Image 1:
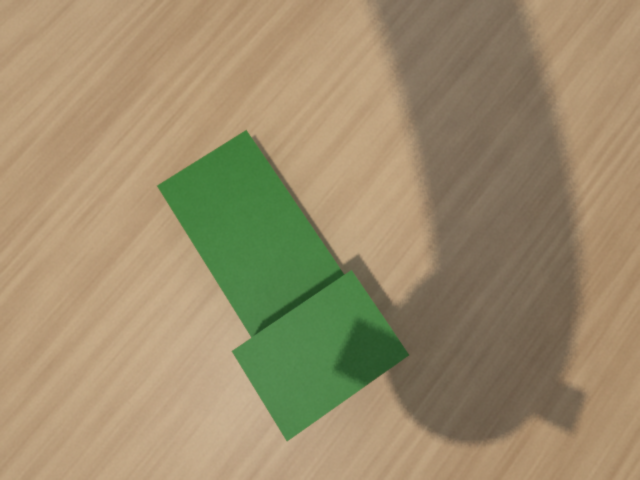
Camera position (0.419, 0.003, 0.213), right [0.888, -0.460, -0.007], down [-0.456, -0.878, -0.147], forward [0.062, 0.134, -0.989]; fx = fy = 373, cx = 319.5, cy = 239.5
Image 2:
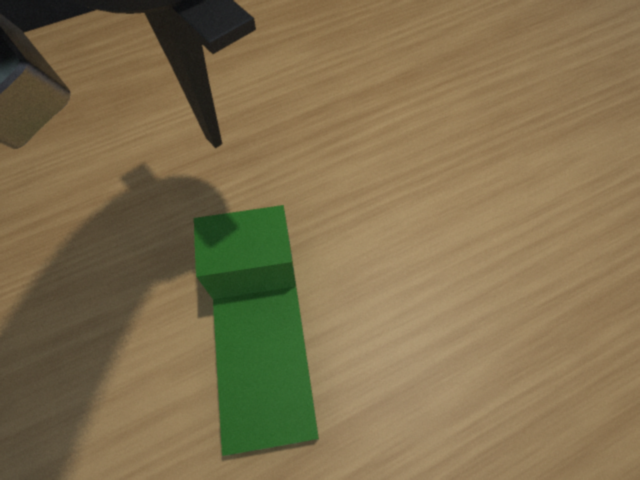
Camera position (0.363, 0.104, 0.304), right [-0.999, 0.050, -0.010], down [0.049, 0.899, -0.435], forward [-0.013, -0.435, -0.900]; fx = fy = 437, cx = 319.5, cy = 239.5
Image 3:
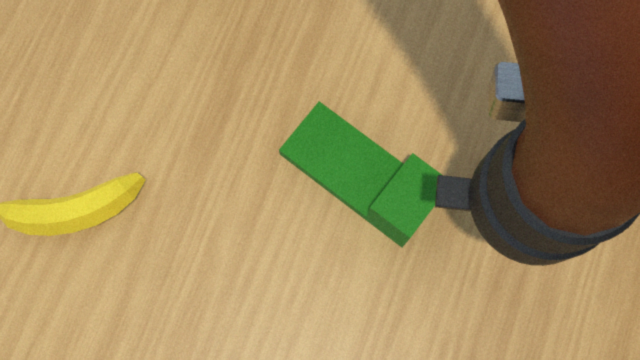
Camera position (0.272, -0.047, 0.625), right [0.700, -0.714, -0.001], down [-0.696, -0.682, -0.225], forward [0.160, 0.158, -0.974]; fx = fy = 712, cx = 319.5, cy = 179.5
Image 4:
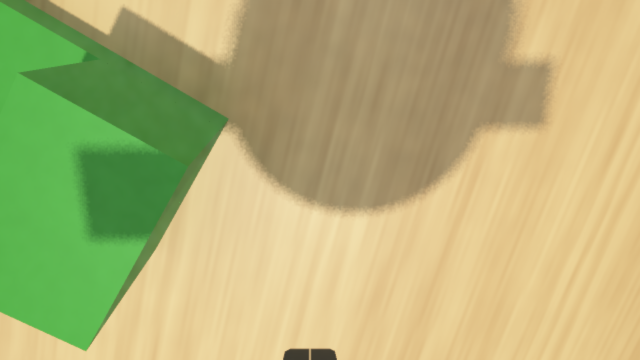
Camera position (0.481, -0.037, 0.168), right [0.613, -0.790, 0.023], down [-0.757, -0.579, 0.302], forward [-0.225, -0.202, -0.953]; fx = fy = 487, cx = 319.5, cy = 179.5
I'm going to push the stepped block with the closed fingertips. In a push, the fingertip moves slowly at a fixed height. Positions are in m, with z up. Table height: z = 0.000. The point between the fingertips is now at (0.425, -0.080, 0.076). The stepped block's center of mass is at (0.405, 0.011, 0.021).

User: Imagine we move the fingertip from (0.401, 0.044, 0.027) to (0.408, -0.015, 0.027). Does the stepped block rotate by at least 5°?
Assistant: No
